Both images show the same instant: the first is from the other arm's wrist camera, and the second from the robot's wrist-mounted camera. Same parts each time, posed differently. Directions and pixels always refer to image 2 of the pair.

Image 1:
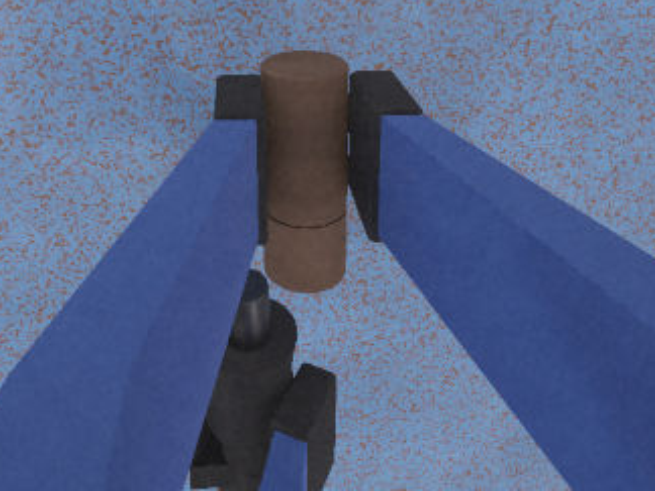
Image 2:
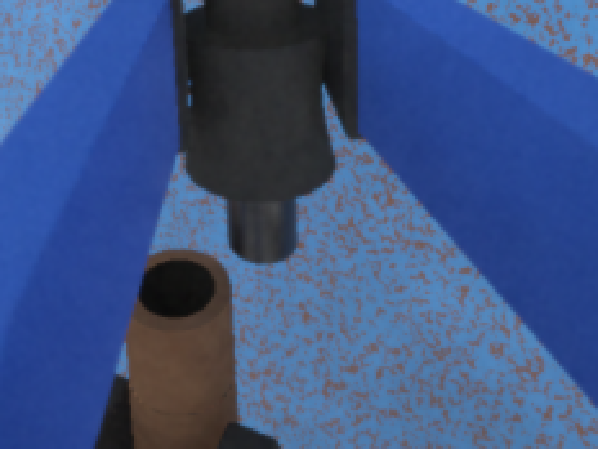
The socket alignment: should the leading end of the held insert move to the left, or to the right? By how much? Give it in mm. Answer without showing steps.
14.8 mm left
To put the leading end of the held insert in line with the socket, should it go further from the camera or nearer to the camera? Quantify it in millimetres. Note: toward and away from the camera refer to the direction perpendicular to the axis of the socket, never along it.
1.0 mm further
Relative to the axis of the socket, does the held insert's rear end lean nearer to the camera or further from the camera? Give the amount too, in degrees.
4.7 degrees further
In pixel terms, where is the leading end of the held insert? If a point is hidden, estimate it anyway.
[263, 242]
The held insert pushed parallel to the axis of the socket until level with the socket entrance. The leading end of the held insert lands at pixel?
[264, 288]

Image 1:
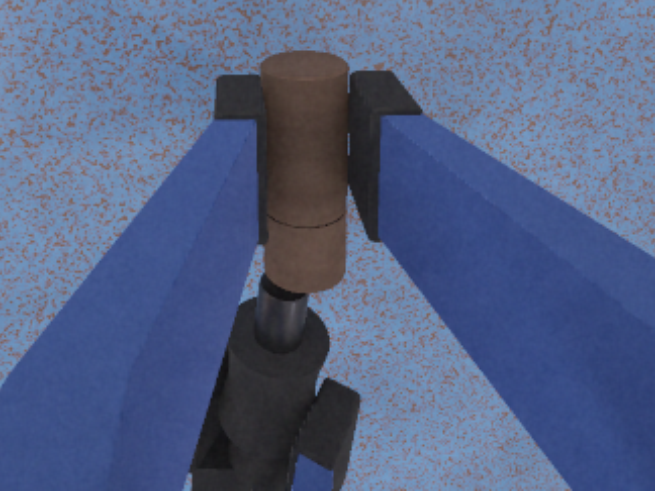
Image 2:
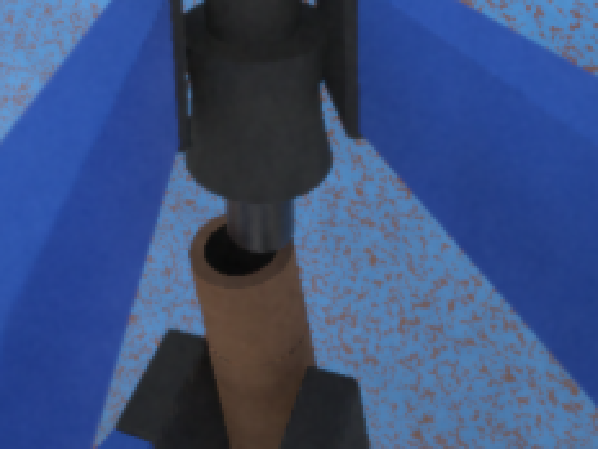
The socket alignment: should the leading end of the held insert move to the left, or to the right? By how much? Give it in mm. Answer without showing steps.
4.0 mm left
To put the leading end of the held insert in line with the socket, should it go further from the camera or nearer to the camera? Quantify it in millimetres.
2.1 mm further
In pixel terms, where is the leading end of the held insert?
[260, 228]
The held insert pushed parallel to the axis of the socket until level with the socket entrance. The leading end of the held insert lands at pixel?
[265, 250]

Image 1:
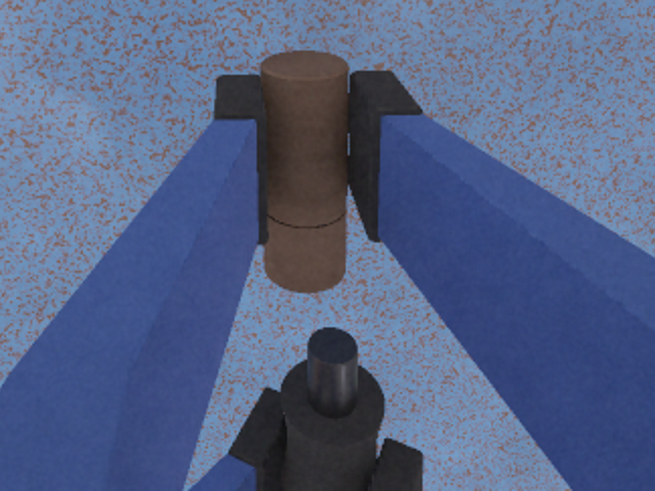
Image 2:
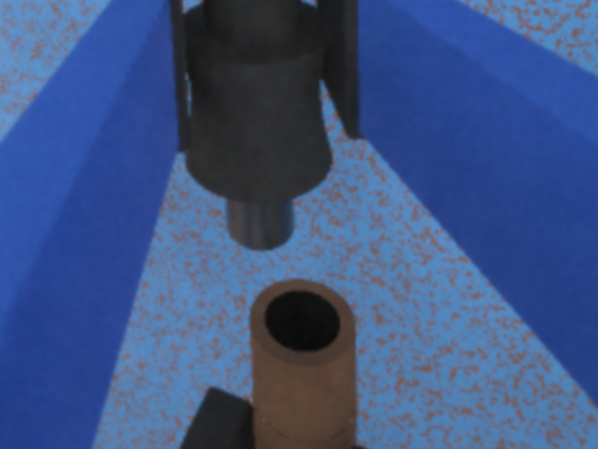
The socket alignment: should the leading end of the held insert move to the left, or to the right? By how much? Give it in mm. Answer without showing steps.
6.7 mm right
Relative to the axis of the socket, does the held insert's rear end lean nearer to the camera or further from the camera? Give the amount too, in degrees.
0.0 degrees
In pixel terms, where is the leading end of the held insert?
[260, 227]
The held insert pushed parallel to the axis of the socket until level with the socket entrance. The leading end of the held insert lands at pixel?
[264, 319]

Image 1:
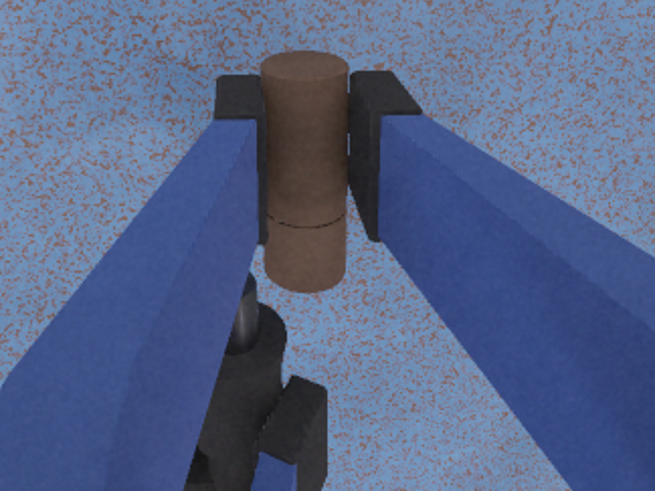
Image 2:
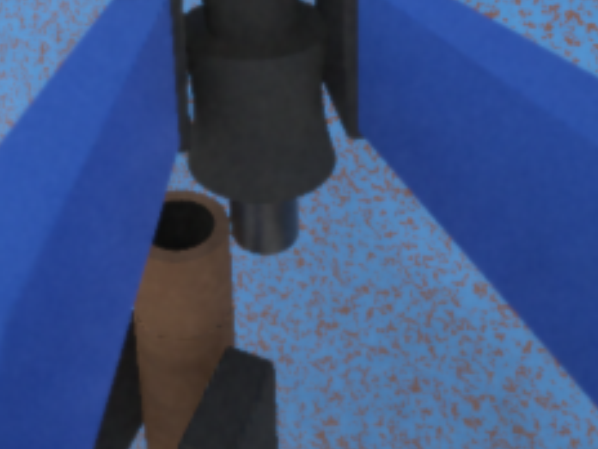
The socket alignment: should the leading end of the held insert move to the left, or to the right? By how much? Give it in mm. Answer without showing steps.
15.1 mm left
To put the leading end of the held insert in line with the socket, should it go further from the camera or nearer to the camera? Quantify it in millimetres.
7.3 mm further
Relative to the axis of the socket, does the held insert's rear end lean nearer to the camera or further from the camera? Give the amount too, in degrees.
1.5 degrees further
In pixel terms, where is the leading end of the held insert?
[265, 231]
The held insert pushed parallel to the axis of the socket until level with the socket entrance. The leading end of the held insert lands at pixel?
[265, 250]

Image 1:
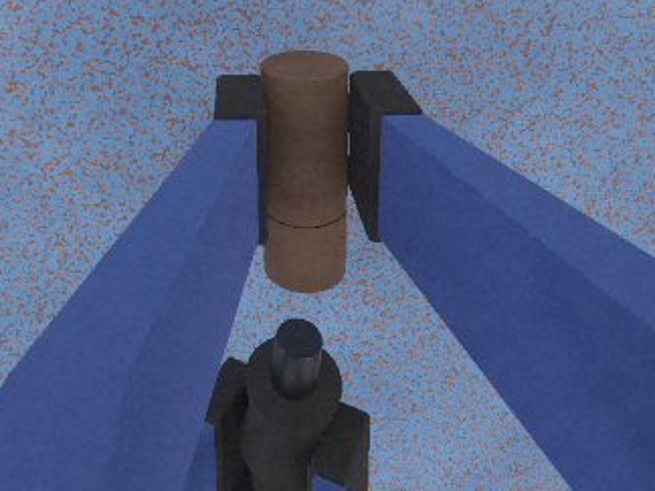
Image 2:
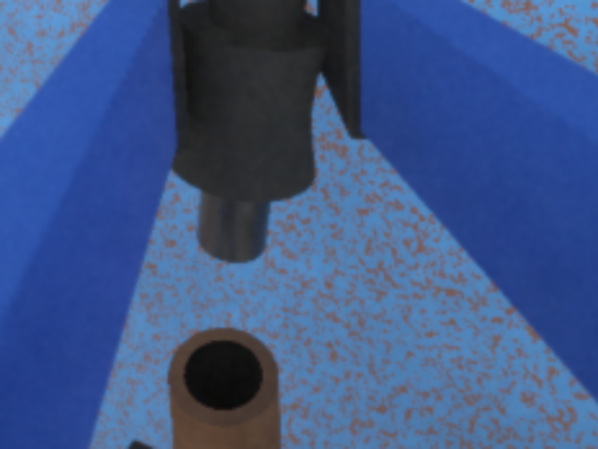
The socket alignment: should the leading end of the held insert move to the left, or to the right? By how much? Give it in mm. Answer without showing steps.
2.5 mm left
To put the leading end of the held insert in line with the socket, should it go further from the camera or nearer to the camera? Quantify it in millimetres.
3.4 mm nearer
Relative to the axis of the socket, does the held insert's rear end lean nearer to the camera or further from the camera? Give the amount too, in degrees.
6.5 degrees further
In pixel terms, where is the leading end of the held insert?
[230, 241]
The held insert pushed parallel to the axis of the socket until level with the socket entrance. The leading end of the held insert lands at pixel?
[236, 355]
